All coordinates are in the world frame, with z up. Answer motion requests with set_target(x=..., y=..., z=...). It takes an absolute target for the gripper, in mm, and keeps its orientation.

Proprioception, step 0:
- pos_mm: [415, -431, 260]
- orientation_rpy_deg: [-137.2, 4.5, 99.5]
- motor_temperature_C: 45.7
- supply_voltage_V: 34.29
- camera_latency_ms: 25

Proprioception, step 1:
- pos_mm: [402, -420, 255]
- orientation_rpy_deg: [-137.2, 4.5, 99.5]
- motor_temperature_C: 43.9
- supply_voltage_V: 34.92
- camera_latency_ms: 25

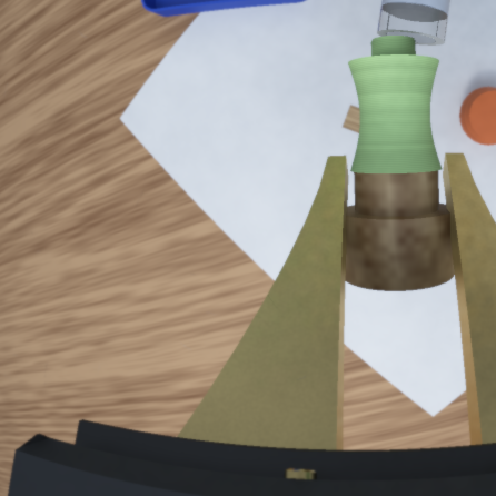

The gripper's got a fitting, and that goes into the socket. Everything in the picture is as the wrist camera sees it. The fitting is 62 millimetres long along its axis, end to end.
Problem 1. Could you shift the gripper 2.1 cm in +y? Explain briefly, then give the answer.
Now at [402, -420, 255]
Move by [0, 21, 0]
x: 402 + 0 = 402
y: -420 + 21 = -399
z: 255 + 0 = 255
Answer: set_target(x=402, y=-399, z=255)
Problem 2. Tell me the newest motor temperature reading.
43.9 C
